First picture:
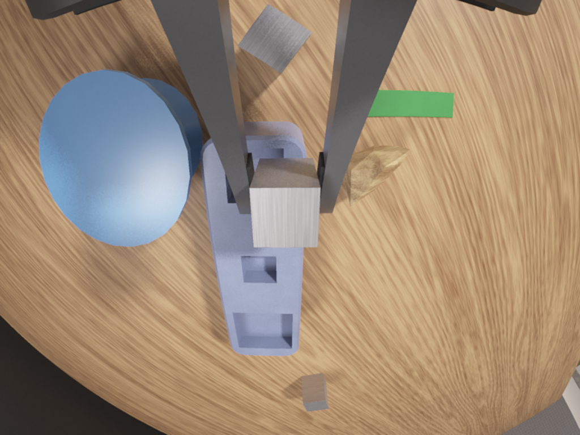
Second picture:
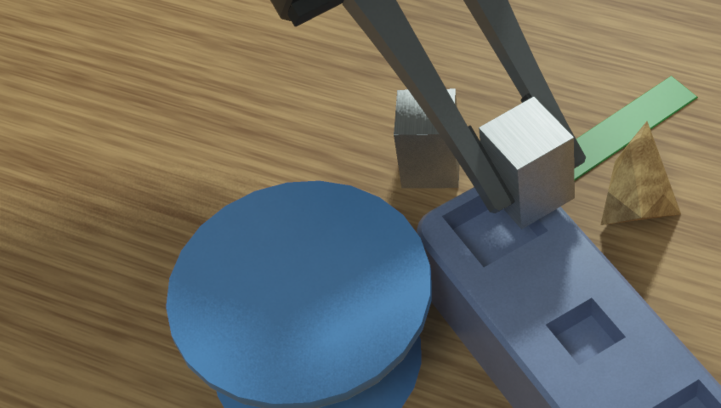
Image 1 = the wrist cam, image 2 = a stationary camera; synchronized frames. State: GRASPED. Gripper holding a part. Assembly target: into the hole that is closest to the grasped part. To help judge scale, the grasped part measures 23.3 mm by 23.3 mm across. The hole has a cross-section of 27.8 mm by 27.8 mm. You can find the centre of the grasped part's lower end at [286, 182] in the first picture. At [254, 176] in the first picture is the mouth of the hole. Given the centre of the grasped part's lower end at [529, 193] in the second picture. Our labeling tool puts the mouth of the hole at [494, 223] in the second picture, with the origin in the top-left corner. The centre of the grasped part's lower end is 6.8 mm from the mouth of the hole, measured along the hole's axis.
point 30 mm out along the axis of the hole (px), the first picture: [246, 205]
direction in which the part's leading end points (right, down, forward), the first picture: [0.00, -0.47, 0.88]
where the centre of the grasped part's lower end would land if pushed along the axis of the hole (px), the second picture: [529, 204]

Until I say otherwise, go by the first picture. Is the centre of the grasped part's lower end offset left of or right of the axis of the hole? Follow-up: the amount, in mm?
right, 15 mm
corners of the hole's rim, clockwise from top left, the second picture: [441, 216], [504, 181], [548, 230], [483, 267]
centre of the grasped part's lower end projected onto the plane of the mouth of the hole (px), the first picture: [286, 177]

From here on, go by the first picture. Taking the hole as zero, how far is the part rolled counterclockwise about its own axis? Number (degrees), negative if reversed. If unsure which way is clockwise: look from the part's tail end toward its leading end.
1
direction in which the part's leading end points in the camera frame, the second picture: [0.13, 0.60, 0.79]
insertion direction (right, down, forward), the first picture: [-0.01, -0.48, 0.88]
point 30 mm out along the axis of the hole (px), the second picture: [491, 172]
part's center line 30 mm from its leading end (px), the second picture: [526, 140]

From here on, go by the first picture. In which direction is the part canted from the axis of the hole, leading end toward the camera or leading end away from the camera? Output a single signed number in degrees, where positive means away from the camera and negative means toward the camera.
1
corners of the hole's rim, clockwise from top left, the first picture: [223, 149], [283, 148], [283, 203], [227, 203]
